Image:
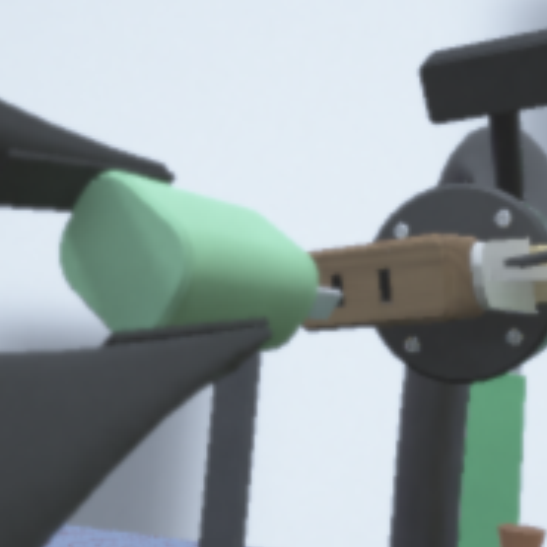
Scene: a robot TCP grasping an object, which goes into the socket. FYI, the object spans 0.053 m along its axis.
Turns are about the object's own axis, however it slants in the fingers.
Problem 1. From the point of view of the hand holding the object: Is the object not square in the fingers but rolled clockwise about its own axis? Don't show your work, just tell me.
No

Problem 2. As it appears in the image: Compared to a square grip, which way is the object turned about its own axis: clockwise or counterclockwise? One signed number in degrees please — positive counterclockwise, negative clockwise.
17.6

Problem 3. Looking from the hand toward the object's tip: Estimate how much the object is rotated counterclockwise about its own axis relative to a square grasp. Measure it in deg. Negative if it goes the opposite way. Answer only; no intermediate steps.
17.6

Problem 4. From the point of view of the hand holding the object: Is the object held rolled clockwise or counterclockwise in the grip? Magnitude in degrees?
17.6° counterclockwise
